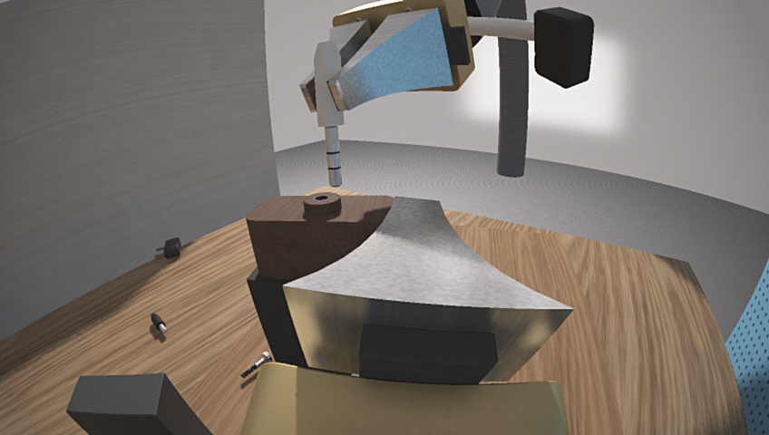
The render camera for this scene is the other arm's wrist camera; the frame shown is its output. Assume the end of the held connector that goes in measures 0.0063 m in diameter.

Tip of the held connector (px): x=336, y=185
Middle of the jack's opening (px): x=321, y=198
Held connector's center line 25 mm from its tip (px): x=331, y=135
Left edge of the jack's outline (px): x=315, y=198
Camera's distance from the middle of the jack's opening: 16.3 cm
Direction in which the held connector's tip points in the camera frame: [0.04, 0.92, 0.39]
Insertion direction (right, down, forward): [0.04, 0.92, 0.39]
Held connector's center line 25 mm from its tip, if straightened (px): x=331, y=135
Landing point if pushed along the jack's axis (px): x=337, y=202

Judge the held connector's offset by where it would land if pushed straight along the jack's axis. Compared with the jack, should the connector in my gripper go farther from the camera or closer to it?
It should go farther from the camera.

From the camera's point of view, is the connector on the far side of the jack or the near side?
The near side

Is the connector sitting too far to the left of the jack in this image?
No

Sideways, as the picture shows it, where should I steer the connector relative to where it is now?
Further left
